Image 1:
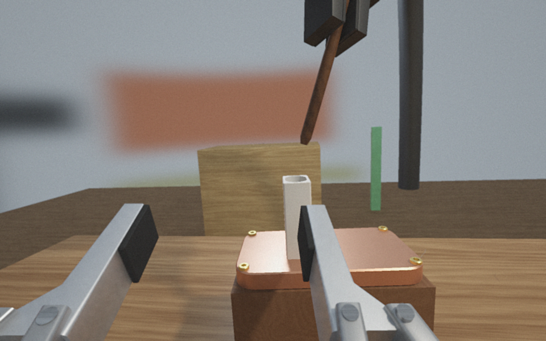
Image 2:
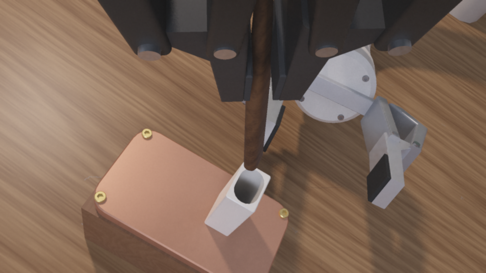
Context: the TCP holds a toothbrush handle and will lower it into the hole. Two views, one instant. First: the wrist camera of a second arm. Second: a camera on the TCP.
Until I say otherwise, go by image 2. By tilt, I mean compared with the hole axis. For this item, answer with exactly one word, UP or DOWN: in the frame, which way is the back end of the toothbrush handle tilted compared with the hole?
UP

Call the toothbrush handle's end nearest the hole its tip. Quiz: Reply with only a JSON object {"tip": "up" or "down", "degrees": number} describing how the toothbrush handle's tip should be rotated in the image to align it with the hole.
{"tip": "up", "degrees": 7}

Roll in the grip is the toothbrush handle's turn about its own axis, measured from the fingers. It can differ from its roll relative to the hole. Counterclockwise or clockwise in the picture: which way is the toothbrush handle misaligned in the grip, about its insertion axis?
clockwise

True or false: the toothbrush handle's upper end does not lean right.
true

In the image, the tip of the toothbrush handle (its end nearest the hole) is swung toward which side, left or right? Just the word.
right

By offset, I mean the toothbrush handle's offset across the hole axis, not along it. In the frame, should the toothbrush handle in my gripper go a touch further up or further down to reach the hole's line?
down

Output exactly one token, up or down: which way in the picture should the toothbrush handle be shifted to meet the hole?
down

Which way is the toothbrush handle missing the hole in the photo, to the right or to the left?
It's missing it to the left.

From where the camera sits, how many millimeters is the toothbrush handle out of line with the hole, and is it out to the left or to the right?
4.9 mm, to the left
